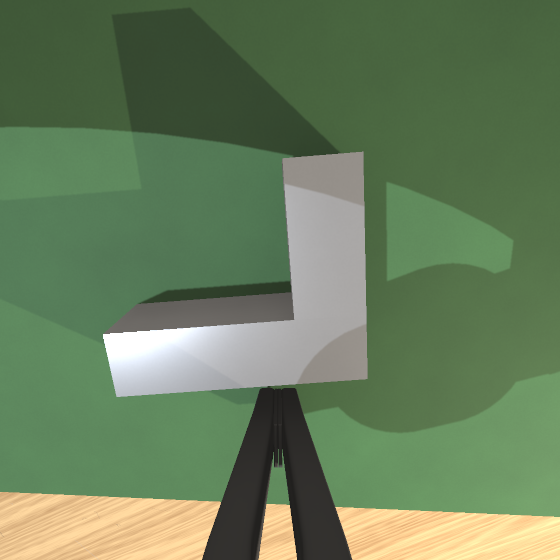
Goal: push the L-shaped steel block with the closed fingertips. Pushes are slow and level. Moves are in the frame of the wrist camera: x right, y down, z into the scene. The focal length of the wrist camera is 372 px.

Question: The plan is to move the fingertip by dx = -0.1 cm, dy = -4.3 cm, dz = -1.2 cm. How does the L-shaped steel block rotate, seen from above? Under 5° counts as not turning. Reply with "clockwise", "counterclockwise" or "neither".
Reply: neither

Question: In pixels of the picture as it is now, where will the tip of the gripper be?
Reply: (274, 318)

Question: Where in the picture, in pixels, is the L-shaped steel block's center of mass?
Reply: (269, 301)

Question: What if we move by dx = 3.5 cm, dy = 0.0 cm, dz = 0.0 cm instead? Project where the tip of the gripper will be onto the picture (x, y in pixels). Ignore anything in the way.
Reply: (352, 407)

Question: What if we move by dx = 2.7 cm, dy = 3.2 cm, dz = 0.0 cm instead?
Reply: (335, 474)

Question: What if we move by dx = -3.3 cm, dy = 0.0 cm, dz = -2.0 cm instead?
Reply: (198, 424)
